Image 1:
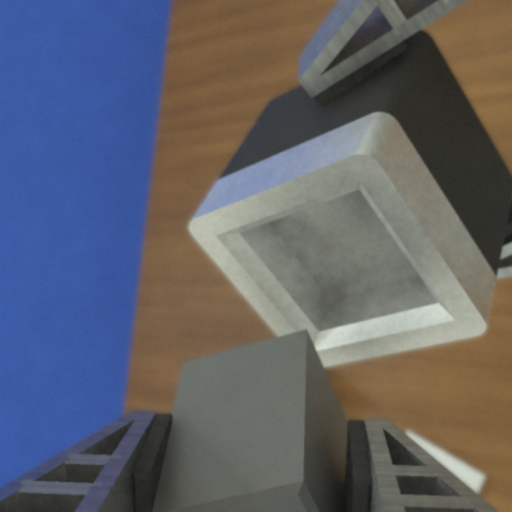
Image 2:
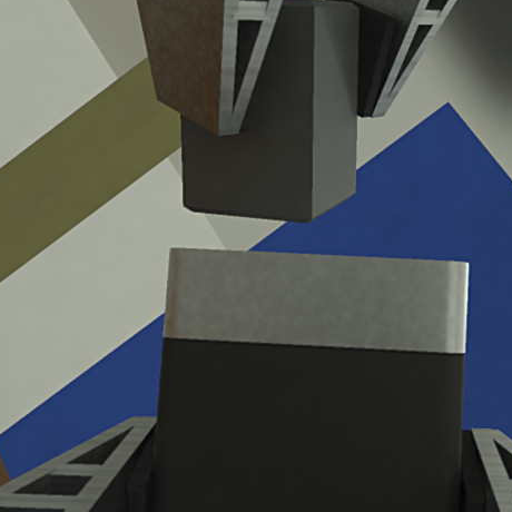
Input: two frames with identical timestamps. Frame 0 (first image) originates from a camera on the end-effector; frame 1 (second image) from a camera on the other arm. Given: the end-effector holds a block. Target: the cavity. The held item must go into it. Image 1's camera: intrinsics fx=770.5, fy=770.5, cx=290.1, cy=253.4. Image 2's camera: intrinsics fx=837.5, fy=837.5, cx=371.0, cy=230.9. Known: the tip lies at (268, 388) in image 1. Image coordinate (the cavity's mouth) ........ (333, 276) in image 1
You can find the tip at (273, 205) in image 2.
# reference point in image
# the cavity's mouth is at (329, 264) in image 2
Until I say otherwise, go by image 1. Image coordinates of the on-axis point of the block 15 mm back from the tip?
(262, 465)

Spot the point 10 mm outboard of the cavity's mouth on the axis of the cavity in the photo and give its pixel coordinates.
(312, 328)

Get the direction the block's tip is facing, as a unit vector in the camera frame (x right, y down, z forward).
[0.03, -0.54, 0.84]

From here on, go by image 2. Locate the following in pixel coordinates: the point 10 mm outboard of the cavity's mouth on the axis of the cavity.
(333, 186)

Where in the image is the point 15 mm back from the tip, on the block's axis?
(273, 102)

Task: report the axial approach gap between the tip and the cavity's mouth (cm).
0.92

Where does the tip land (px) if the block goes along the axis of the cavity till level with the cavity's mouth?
(269, 268)

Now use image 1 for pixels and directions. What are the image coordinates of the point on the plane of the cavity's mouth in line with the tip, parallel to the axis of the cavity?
(288, 343)

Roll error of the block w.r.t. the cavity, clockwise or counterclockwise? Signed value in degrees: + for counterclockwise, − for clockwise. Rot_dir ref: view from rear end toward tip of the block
-14

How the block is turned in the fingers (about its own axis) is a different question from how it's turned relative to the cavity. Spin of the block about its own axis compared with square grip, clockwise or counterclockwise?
Counterclockwise

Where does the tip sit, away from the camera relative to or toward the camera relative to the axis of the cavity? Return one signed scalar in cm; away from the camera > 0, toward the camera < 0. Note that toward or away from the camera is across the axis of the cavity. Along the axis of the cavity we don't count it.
+1.84

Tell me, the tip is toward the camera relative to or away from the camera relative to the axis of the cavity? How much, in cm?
1.84 cm away

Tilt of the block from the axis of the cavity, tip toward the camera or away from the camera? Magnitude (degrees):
15 degrees away

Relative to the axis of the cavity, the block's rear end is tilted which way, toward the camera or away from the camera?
Toward

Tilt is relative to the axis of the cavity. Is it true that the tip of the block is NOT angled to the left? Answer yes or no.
no

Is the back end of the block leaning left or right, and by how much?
Right, 13°
